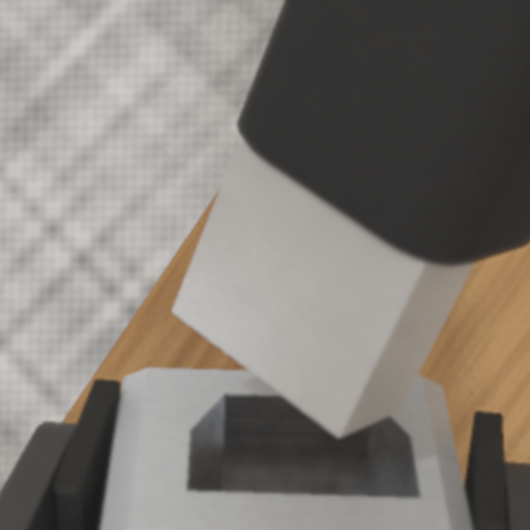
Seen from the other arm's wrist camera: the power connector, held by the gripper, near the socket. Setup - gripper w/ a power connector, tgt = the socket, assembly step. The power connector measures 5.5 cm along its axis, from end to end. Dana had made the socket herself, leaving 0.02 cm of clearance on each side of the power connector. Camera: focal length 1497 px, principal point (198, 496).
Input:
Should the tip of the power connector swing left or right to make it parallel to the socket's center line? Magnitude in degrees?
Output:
Right, 19 degrees
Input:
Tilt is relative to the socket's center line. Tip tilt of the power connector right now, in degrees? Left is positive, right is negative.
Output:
+19°
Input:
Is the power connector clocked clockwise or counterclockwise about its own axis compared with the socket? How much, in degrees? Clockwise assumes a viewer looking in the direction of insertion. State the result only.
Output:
Clockwise, 38 degrees
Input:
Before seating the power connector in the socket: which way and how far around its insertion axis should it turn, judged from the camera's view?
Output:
counterclockwise 38°
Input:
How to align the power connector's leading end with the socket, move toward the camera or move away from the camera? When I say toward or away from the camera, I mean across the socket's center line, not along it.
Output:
Toward
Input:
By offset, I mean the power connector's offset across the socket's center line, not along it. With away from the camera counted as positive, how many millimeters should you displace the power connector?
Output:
-2.9 mm
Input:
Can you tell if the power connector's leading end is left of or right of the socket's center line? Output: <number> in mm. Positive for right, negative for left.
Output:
-0.2
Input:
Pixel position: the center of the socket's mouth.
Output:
(300, 442)
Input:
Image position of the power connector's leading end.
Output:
(304, 357)
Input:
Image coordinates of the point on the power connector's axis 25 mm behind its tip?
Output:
(456, 28)
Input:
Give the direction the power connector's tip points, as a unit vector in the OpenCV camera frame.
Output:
[-0.34, 0.77, 0.54]
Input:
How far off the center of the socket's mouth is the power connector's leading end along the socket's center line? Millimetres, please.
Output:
5.4 mm
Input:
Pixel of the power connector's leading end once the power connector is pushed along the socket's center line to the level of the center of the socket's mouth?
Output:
(300, 421)
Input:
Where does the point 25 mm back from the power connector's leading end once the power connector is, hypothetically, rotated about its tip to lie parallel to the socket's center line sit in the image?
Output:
(326, 1)
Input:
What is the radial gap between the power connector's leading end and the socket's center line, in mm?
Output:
2.9 mm
